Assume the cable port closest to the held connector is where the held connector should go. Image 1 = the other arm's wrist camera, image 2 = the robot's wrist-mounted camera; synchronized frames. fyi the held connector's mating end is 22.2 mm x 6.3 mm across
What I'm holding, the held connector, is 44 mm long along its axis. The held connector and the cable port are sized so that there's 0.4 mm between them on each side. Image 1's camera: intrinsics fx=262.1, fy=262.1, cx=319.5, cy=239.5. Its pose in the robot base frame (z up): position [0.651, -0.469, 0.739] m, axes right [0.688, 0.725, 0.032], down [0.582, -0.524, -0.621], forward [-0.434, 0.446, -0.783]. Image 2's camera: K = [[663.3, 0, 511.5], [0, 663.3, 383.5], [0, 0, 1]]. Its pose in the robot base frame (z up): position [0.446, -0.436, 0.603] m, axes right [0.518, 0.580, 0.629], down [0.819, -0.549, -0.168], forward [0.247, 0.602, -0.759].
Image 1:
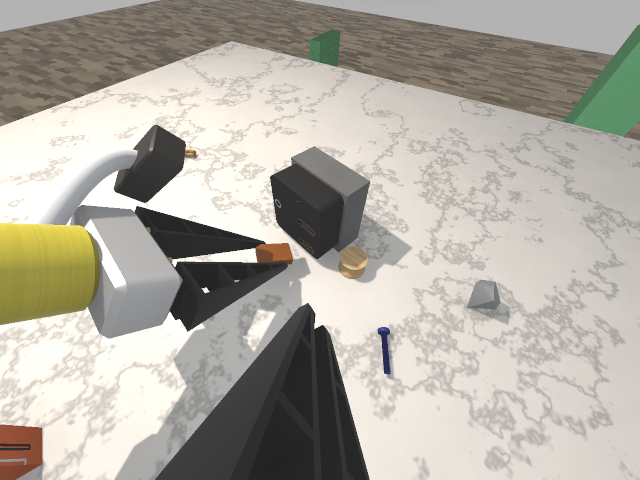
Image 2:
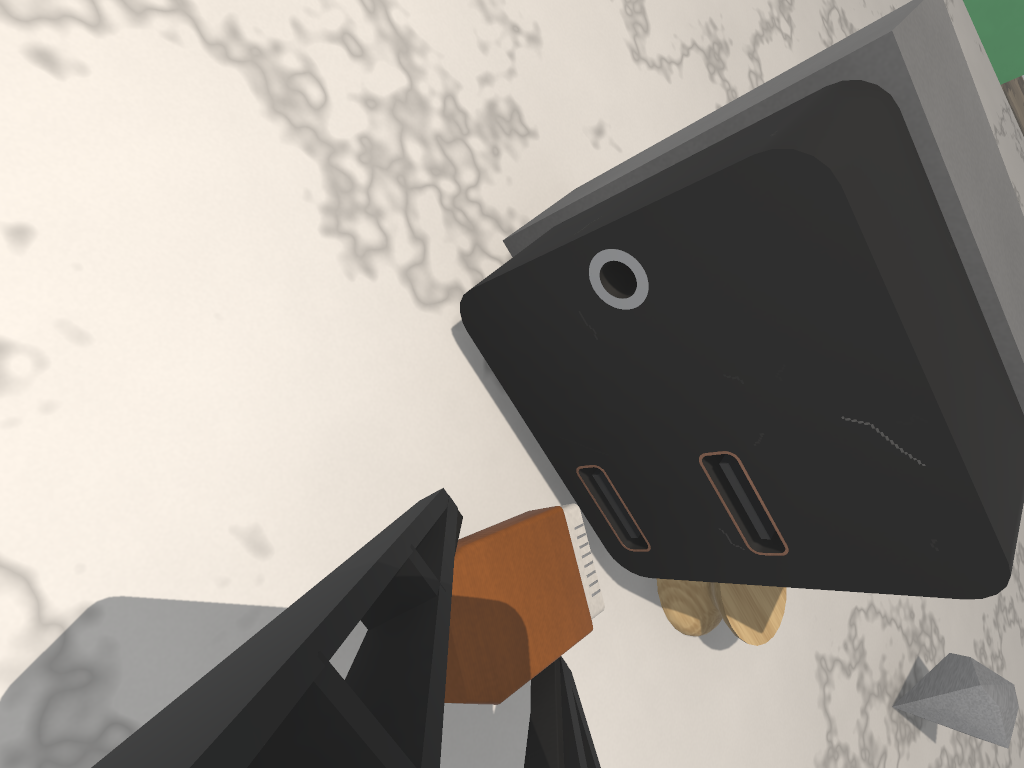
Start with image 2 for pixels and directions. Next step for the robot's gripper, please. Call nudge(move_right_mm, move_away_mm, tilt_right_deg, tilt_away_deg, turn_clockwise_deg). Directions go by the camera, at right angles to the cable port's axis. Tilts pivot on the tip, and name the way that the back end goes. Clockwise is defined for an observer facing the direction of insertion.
nudge(-0.3, -0.2, 13, 28, 0)
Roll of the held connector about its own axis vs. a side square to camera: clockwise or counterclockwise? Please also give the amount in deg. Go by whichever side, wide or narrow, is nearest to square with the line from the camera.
Clockwise, 19 degrees
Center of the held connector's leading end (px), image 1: (297, 253)
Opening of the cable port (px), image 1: (306, 245)
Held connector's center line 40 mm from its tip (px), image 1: (260, 255)
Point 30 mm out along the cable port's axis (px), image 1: (285, 260)
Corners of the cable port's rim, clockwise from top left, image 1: (299, 237), (313, 250), (313, 253), (300, 241)
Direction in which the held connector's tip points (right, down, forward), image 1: [0.92, -0.04, 0.39]
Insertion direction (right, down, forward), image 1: [0.73, -0.52, 0.45]
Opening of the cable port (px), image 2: (613, 509)
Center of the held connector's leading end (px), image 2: (579, 557)
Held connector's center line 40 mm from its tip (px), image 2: (452, 631)
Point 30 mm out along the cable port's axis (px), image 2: (536, 614)
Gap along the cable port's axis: 14.5 mm
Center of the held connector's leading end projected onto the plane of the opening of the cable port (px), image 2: (614, 510)
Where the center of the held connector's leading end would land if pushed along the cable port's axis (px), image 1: (306, 245)
